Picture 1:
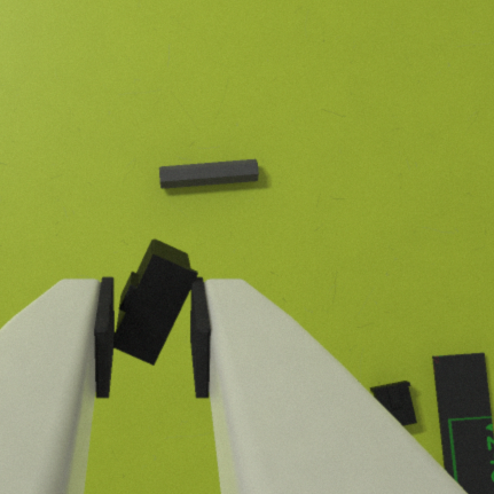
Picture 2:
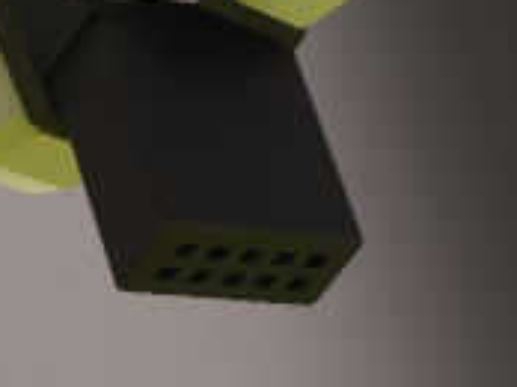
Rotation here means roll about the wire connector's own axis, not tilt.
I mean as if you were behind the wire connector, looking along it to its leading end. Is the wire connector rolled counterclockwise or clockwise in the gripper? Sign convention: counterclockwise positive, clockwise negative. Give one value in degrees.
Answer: -25
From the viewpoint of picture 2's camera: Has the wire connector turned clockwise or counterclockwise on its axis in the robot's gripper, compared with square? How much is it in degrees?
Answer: 25° counterclockwise
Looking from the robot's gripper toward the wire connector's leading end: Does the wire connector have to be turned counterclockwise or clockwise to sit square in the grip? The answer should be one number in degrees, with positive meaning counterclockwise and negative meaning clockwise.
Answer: 25
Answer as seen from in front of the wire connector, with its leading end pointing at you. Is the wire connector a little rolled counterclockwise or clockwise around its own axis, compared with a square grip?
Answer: counterclockwise
